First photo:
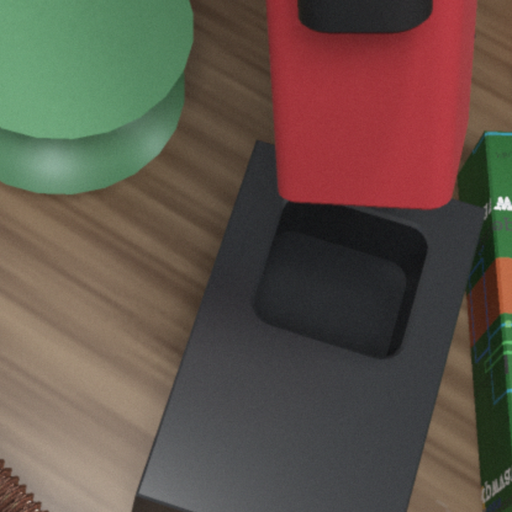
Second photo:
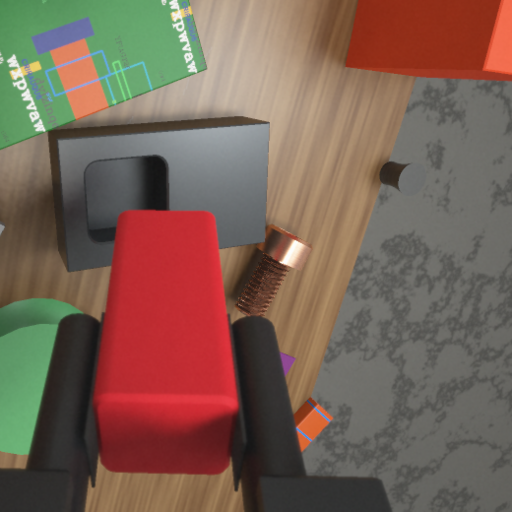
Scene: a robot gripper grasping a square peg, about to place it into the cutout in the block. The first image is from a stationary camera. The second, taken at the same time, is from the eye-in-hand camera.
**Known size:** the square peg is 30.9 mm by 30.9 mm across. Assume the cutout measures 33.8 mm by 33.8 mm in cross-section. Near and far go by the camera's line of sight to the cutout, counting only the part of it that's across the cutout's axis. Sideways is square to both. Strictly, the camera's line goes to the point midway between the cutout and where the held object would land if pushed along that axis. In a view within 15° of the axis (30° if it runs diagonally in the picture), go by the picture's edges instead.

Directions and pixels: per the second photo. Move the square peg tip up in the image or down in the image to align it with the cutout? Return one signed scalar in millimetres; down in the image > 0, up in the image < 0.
-4.3

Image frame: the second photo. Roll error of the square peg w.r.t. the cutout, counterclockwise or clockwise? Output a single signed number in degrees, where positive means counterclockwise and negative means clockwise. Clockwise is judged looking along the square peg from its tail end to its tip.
1.7

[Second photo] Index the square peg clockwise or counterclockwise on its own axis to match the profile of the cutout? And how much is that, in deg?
1.7 degrees clockwise

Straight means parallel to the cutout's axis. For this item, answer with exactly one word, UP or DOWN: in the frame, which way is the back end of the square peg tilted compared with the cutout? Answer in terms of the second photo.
DOWN

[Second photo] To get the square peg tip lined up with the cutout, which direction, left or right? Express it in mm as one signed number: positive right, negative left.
-0.3

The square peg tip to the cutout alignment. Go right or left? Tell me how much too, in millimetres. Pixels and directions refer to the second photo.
0.3 mm left

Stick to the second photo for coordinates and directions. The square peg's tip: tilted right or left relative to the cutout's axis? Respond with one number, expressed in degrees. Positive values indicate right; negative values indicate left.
18.8

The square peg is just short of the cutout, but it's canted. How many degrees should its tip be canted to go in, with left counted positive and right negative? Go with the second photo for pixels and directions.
+18.8°

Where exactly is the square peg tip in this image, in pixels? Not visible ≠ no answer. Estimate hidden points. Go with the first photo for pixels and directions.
(374, 160)

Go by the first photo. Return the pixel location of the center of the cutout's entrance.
(342, 272)

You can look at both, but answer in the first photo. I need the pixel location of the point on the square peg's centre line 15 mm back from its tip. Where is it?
(374, 89)

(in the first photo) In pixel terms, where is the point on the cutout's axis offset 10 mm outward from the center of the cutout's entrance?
(353, 251)

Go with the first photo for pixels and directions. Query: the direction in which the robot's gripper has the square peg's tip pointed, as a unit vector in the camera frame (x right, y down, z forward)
[0.18, 0.67, 0.72]

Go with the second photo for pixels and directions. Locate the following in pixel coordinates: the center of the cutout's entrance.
(128, 200)

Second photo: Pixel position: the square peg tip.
(166, 246)

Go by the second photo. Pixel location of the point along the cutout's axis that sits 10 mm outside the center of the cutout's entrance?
(135, 206)

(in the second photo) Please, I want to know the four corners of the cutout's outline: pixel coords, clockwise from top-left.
(84, 163), (166, 155), (168, 233), (90, 244)

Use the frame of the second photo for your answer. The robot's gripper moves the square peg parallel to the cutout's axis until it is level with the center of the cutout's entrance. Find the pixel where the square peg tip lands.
(129, 210)

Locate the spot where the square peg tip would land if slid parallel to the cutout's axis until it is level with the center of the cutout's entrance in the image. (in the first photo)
(323, 267)

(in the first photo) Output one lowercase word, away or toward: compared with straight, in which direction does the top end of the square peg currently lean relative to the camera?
away

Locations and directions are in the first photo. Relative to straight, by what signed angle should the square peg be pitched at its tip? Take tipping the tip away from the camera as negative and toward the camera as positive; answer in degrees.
-17.8°
